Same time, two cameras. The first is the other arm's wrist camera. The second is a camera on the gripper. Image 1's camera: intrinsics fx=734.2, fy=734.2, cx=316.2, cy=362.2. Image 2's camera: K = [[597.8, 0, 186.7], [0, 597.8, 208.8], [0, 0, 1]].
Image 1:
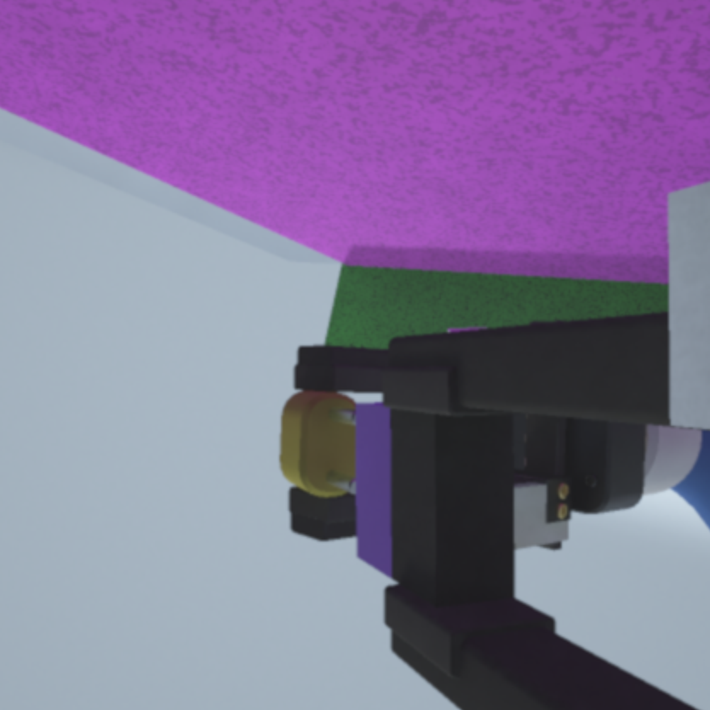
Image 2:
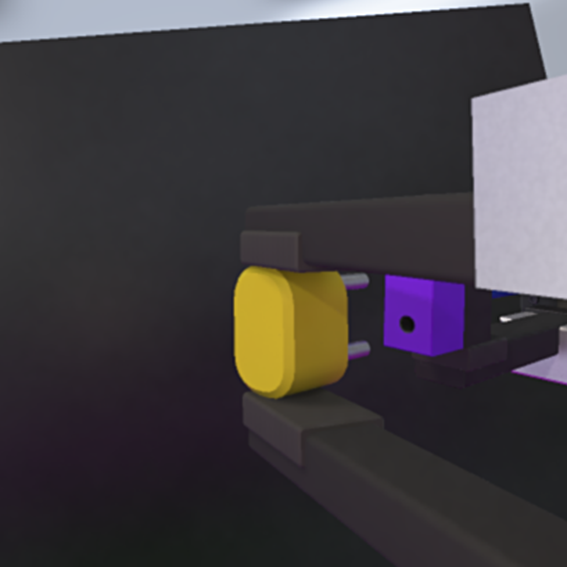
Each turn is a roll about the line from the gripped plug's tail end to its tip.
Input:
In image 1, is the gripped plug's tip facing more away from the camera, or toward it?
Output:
Toward
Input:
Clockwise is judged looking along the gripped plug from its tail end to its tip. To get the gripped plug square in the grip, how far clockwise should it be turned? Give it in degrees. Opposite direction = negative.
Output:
0.0
